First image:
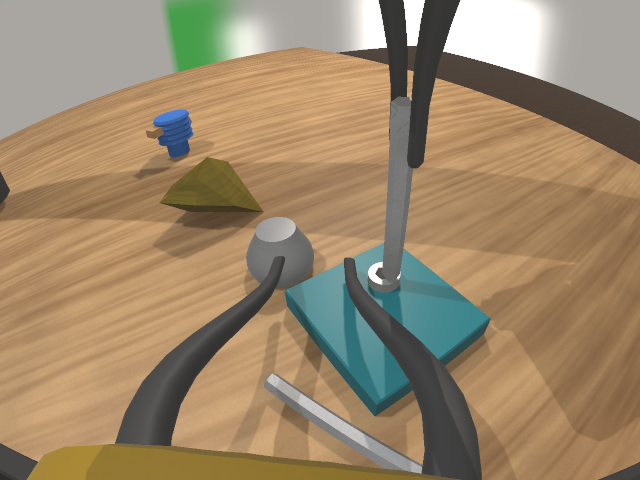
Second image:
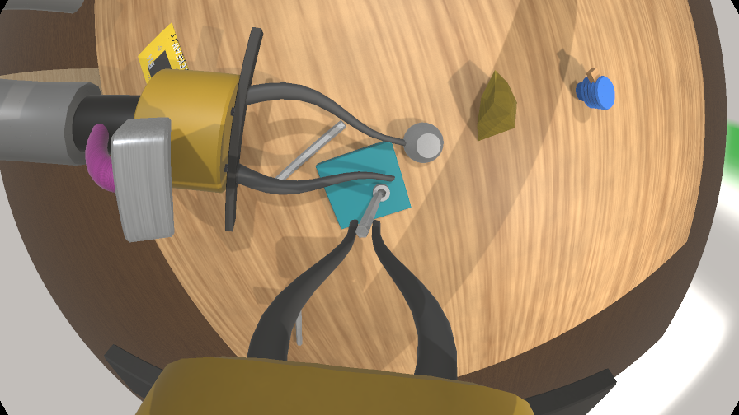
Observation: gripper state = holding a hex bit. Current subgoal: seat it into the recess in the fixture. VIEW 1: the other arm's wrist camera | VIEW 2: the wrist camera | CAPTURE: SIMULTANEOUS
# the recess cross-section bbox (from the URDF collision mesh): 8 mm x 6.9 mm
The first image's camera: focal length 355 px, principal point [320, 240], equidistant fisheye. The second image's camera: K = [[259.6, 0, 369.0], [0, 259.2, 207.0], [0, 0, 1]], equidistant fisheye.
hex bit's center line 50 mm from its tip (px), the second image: [368, 216]
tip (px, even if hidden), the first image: [390, 273]
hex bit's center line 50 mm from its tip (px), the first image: [400, 178]
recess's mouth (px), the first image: [384, 273]
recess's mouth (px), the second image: [381, 193]
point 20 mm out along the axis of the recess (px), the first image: [387, 235]
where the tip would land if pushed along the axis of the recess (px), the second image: [377, 195]
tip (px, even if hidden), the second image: [377, 195]
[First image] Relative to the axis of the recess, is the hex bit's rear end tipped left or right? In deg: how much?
0°
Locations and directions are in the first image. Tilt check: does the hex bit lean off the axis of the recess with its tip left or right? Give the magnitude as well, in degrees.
0°
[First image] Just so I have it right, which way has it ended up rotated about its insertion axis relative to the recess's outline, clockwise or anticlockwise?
Clockwise
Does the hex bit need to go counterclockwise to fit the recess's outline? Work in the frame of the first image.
Yes
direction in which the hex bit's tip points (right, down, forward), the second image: [0.14, -0.29, 0.95]
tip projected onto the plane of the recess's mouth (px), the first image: [390, 276]
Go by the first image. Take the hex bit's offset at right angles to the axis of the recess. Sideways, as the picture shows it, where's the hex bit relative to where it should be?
Too far right
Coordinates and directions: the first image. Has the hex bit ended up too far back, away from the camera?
No
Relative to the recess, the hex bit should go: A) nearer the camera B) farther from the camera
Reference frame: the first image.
B
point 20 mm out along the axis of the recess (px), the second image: [383, 202]
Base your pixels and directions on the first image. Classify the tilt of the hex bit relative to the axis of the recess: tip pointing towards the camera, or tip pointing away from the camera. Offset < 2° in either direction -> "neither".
away
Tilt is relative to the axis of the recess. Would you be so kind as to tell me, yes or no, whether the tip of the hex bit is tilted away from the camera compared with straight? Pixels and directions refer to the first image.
Yes
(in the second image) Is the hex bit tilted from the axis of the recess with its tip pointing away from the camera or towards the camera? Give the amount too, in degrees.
away, 6°
